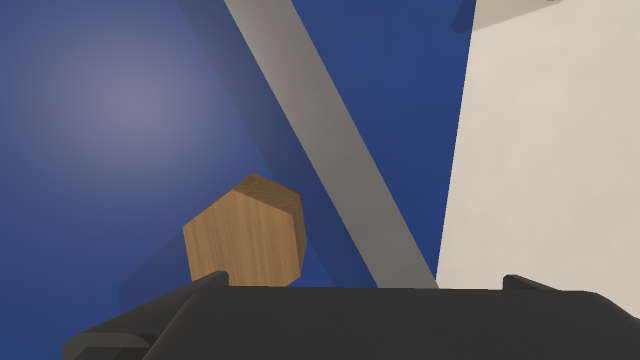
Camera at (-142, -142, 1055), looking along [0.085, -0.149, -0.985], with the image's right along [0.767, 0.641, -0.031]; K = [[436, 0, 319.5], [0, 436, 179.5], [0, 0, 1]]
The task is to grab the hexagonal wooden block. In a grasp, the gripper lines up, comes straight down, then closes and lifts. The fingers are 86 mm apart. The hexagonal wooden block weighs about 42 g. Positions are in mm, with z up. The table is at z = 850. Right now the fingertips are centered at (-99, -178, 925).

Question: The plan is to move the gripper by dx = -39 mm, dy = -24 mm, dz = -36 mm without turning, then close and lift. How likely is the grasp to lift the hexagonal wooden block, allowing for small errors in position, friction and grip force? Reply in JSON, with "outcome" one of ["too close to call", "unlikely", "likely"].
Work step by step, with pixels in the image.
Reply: Open fingertips: (138, 228) and (353, 230)
Their height above the table: 39 mm
Way in: clear.
The fingers overlap it by 4 mm from their tips.
Width at the pads: 43 mm
Once gripped, the pads press on it head-on.
Weight: about 42 g
Center of mass: (251, 235), 8 mm horizontally from the middle of where it's gripped
The pads can hold that.
Answer: {"outcome": "likely"}

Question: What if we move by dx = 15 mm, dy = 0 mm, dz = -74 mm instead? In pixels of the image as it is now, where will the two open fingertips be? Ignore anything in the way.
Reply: (288, 239) and (466, 241)
